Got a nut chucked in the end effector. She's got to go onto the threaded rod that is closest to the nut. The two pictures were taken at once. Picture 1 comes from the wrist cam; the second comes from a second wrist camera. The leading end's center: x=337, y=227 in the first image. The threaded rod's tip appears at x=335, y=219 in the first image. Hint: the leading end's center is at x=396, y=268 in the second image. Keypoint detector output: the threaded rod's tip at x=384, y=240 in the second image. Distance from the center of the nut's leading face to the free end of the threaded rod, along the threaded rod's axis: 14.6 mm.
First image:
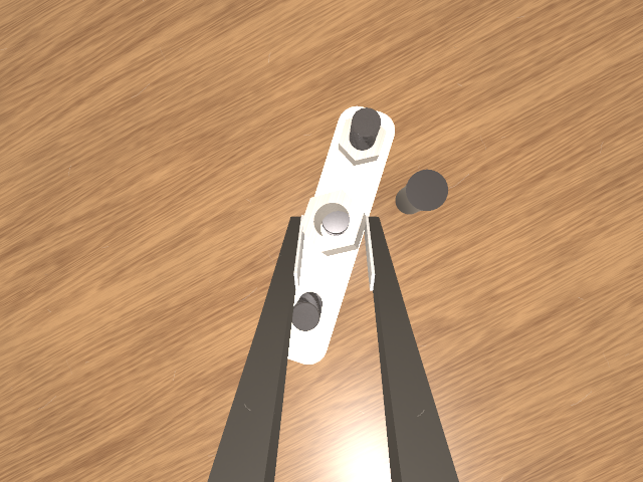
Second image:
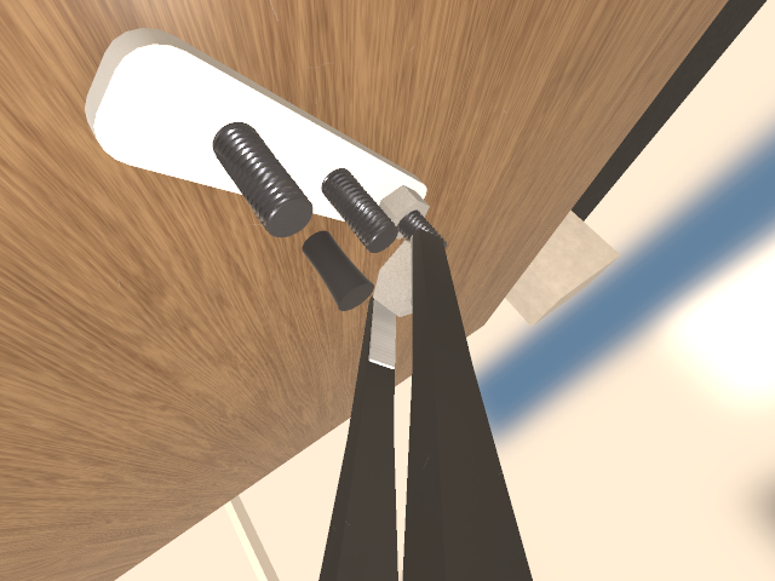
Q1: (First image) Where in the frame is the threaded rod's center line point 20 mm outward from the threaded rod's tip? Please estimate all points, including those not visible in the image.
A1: x=335, y=216
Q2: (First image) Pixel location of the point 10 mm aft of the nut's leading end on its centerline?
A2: x=333, y=222
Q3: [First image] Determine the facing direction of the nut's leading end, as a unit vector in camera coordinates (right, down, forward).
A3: [0.24, 0.19, 0.95]
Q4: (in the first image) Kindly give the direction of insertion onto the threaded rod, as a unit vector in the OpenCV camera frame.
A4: [0.05, 0.01, 1.00]
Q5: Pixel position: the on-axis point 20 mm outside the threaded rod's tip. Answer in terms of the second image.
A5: x=412, y=275
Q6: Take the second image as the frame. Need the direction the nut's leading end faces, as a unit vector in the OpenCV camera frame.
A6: [-0.76, -0.55, 0.34]
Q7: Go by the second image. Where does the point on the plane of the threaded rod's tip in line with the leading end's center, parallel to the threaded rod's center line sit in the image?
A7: x=375, y=243
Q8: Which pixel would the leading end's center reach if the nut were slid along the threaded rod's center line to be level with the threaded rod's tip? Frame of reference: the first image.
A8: x=336, y=228
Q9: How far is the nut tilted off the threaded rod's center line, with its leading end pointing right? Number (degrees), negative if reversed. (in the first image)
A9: 11
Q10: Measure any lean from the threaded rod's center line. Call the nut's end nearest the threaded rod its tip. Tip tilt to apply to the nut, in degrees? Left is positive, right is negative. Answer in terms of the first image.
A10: +11°
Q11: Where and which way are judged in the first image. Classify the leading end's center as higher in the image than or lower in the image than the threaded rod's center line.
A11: lower
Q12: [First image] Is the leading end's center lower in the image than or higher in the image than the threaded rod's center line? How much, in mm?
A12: lower, 5 mm
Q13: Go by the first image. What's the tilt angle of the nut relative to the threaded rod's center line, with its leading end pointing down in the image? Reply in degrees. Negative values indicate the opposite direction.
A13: 10
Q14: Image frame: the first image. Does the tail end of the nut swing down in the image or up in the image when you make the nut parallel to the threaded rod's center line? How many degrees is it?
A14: down, 10°
